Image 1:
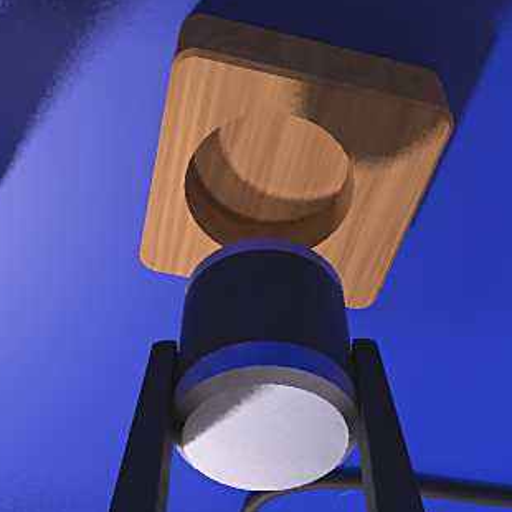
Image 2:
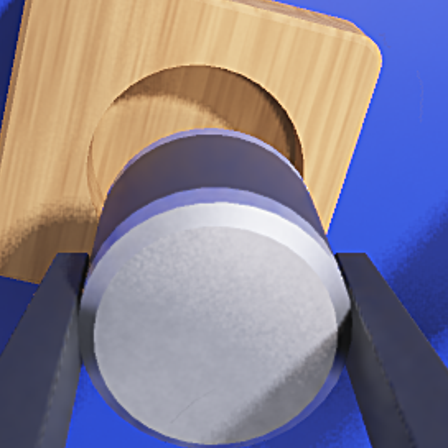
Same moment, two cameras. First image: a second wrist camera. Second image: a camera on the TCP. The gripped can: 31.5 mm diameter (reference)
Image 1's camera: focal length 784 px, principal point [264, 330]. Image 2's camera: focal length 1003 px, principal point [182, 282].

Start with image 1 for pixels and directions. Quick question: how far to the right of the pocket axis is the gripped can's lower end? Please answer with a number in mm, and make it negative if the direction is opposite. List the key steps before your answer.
Leading end at [264, 295], pocket at [269, 190]
Gap along the axis ≈ 35.2 mm
Pushed straight in, it lands at [264, 198]
Its miss has a component of 4.9 px left
Scale that way ≈ 4.31 px/mm
Offset = 4.9 / 4.31 = 1.1 mm
So: -1.1
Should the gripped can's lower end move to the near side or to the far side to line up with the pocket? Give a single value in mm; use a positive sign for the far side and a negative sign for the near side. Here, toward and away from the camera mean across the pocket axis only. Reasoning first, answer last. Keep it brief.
Image 1: leading end at [264, 295], pocket at [269, 190]
Image 2: leading end at [207, 229], pocket at [195, 173]
Let g be the gap along the axis, d the offset away from image 1's camera, and s the offset to the right in image 1
s ≈ -1.1 mm
In image 1 it looks 20.6 mm out along the axis: 0.54 g + 0.84 d = 20.6
In image 2 it looks 8.3 mm out along the axis: 0.29 g - 0.96 d - 0.07 s = 8.3
Solving: g = 35.0 mm, d = 2.0 mm
So: -2.0
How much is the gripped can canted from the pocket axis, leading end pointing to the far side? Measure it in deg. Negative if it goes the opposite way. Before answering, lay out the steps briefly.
Leading end at [264, 295]
30 mm back along its center line: [265, 408]
If it were straight, that would be at [264, 408]
The difference has a component of 0.0 px to the near side
At about 3.88 px/mm, that's 0.0 / 3.88 = 0.0 mm
Its rear end leans asin(0.0 / 30) = 0° that way
So: 0
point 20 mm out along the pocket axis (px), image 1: [269, 242]
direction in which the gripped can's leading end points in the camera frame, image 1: [-0.01, -0.68, 0.73]
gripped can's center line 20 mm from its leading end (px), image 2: [211, 281]
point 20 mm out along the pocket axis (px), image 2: [197, 209]
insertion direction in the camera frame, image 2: [-0.01, -0.39, 0.92]
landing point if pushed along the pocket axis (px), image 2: [201, 163]
